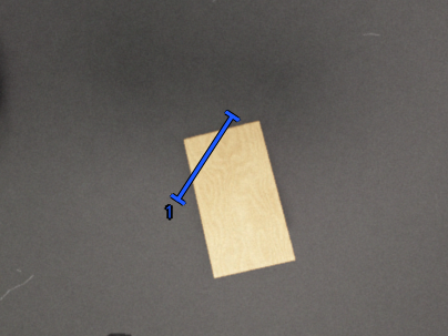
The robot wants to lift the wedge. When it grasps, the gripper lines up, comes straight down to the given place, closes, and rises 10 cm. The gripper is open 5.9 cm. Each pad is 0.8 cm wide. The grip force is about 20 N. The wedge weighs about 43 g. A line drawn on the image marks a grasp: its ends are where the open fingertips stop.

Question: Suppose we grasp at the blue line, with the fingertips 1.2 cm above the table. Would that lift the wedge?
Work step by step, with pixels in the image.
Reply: Open fingertips: (177, 199) and (232, 116)
Way in: clear.
The fingers overlap it by 0.4 cm from their tips.
They meet a corner or a slope.
That's too steep for friction to hold.
Answer: No
